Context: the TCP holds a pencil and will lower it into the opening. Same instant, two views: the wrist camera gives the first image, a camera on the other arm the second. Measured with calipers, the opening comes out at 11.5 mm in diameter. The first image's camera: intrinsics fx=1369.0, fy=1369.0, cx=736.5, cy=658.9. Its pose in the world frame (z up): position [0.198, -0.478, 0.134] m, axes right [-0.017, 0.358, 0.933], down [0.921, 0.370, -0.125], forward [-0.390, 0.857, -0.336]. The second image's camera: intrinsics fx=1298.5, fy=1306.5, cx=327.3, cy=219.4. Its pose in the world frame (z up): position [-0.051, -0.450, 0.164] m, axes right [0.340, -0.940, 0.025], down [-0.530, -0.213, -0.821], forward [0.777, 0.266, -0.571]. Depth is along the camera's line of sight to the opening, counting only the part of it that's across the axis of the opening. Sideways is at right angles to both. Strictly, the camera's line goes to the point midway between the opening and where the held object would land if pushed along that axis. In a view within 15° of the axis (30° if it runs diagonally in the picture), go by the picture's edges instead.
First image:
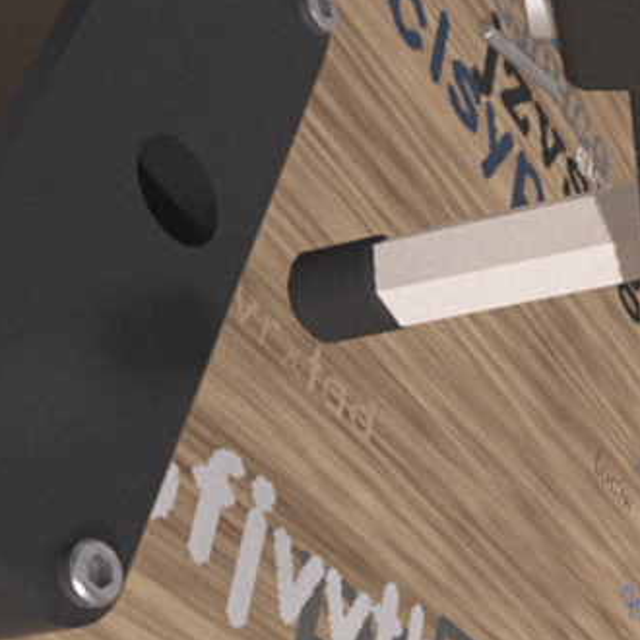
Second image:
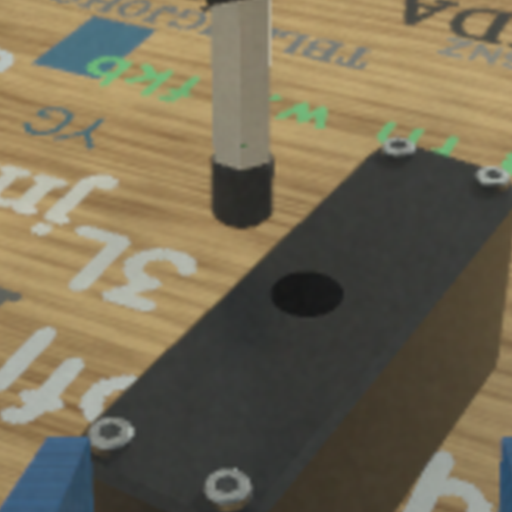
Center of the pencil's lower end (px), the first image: [311, 299]
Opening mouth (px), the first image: [178, 191]
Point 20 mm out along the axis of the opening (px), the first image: [340, 142]
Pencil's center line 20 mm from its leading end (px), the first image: [471, 265]
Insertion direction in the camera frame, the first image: [-0.93, 0.12, 0.34]
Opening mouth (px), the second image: [306, 293]
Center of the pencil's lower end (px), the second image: [242, 215]
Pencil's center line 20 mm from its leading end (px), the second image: [241, 102]
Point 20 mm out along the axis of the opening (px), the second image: [309, 185]
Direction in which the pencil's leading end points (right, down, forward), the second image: [-0.03, 0.84, 0.54]
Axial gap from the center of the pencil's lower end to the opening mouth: 7.5 mm
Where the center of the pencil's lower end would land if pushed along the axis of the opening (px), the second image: [243, 253]
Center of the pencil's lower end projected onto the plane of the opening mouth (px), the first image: [254, 313]
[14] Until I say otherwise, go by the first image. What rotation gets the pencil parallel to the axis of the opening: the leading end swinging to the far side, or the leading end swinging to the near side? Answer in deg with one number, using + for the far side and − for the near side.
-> -1
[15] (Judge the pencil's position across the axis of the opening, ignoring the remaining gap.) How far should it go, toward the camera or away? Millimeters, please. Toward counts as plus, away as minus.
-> +4.7 mm
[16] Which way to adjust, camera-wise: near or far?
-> Near.
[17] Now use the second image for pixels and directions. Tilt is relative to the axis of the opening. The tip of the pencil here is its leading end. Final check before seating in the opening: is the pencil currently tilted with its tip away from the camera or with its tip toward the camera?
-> It is tilted with its tip 2° toward the camera.
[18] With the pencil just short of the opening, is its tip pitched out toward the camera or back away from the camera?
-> Out toward the camera
